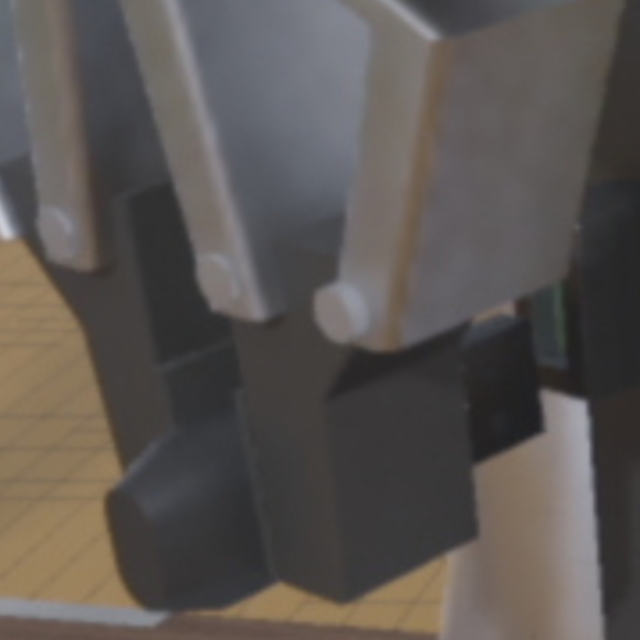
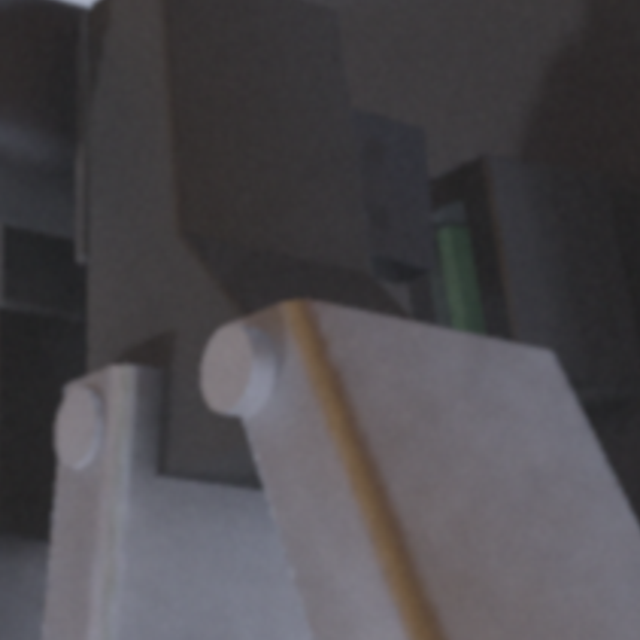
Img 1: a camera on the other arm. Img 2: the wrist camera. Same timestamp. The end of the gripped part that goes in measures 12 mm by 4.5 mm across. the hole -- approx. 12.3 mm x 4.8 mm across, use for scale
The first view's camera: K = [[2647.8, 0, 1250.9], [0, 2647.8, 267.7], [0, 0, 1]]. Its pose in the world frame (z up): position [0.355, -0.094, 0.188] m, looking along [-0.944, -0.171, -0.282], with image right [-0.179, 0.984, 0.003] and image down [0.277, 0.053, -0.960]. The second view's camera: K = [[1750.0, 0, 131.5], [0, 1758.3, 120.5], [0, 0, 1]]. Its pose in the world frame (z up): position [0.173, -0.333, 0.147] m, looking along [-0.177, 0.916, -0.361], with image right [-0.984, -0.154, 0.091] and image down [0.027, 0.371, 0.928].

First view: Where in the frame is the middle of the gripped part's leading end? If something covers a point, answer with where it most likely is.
(524, 371)

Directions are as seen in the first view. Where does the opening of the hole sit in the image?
(546, 305)

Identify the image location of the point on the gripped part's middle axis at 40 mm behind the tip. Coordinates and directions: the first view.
(165, 536)

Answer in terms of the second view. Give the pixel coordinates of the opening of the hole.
(453, 282)

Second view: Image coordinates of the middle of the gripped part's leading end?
(413, 206)

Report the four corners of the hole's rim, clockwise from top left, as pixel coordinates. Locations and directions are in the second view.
(420, 217), (462, 199), (488, 350), (444, 366)

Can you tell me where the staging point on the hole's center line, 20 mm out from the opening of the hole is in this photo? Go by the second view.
(257, 258)

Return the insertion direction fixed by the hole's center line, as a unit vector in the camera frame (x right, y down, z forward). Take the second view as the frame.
[0.82, 0.14, 0.56]

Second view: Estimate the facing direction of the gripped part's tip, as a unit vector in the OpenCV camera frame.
[0.84, 0.22, 0.50]

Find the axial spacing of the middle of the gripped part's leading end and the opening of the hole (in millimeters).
3.2 mm

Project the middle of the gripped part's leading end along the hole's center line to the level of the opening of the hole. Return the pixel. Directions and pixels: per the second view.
(442, 211)

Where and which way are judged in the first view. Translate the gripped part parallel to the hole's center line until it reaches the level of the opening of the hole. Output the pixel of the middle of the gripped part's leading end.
(550, 363)

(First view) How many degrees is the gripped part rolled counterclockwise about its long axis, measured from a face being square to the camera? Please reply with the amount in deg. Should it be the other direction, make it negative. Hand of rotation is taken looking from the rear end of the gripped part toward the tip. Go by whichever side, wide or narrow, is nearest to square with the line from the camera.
-27

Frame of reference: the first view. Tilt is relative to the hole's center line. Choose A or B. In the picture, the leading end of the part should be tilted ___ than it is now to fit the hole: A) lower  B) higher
A

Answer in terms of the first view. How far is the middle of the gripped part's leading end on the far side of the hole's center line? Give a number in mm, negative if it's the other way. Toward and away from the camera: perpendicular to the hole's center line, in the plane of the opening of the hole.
2.2

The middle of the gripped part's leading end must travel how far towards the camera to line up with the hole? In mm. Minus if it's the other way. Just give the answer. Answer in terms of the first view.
2.2

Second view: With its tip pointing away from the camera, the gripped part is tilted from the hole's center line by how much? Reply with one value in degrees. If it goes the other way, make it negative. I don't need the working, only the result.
-4

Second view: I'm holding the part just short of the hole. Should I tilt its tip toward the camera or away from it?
Away from the camera.
